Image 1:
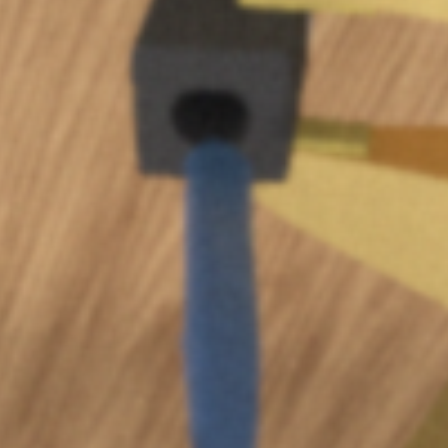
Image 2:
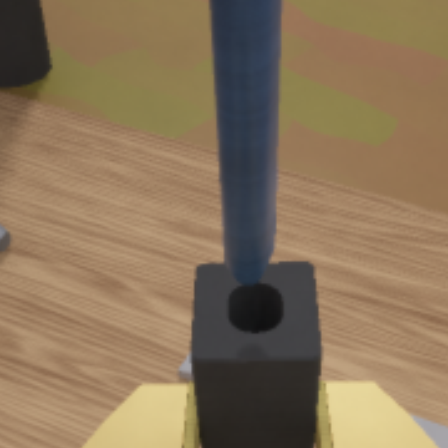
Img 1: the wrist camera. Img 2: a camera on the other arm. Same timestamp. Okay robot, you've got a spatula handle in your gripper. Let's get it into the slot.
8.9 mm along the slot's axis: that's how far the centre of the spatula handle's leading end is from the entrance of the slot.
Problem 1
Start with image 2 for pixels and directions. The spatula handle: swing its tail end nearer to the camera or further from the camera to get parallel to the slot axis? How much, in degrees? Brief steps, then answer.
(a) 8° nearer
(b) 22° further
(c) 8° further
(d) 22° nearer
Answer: If it were straight, the spatula handle would be seen about 50° from end-on
It's seen about 42° from end-on
Its tail end leans 50 - 42 = 8° nearer to the camera, so its leading end points further from the camera
Answer: c
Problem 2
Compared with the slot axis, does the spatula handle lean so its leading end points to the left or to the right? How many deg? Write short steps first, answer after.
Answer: Leading end at [250, 271]
30 mm back along its center line: [247, 82]
If it were straight, that would be at [245, 62]
The difference has a component of 1.6 px to the right
At about 9.0 px/mm, that's 1.6 / 9.0 = 0.2 mm
Its tail end leans asin(0.2 / 30) = 0° that way
Answer: 0°
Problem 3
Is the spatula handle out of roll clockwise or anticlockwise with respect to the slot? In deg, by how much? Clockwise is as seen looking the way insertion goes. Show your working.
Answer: Across its leading end, its midline runs from [237, 268] to [262, 274]
Matched to the slot, that would run from [237, 271] to [263, 271]
So it's rolled about 19° clockwise
Answer: clockwise, 19°
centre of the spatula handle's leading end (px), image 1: [218, 155]
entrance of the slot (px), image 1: [211, 118]
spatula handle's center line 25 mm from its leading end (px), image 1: [220, 256]
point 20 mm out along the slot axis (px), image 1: [191, 192]
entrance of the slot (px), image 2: [255, 307]
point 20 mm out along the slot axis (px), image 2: [253, 196]
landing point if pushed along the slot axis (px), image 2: [251, 316]
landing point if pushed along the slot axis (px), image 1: [226, 123]
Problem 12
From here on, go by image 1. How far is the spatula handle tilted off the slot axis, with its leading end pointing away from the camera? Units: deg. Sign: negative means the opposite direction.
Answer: 2
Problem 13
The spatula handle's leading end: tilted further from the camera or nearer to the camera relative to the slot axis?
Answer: further
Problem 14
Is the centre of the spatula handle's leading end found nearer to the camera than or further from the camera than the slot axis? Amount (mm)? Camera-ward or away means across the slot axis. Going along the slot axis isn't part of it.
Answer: further, 0.1 mm
